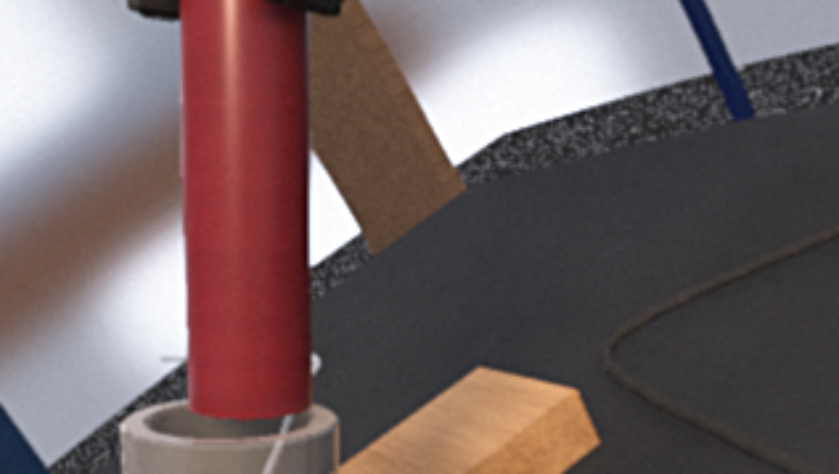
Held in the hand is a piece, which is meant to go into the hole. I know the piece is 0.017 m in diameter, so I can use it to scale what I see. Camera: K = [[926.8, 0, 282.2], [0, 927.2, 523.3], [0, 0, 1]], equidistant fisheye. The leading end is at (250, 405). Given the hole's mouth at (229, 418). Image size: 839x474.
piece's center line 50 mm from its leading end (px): (244, 38)
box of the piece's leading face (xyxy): [188, 392, 311, 419]
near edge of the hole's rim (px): (228, 438)
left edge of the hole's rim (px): (148, 420)
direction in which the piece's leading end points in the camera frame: [0.01, 0.94, 0.34]
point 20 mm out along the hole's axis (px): (225, 264)
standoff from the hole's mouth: 0.1 mm
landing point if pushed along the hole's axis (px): (250, 406)

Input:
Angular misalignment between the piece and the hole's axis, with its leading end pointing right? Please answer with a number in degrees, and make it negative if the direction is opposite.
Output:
0

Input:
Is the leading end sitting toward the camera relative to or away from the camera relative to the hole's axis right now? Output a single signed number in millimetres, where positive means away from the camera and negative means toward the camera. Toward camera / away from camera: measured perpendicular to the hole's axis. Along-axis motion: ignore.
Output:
7.0

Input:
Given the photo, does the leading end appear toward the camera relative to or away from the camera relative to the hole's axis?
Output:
away
